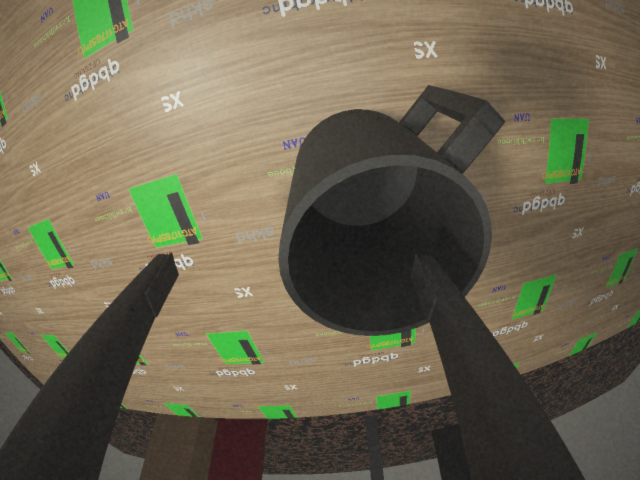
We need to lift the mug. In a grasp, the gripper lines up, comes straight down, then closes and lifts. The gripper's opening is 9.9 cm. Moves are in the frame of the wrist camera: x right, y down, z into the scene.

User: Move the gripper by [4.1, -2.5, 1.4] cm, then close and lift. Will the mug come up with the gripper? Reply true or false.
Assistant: true

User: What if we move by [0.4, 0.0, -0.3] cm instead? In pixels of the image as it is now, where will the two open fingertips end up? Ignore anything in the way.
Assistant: [182, 264] and [424, 265]

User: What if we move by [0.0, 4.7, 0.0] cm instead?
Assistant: [183, 366] and [407, 371]

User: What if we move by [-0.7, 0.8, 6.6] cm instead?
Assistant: [212, 269] and [369, 270]

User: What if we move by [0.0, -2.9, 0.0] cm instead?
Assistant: [176, 194] and [412, 193]

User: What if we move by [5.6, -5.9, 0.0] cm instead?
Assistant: [306, 121] and [514, 139]

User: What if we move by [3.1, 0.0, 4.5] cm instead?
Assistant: [264, 258] and [439, 258]

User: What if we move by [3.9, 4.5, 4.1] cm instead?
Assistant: [279, 340] and [451, 334]

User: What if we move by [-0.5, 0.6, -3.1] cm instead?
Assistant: [125, 288] and [427, 294]
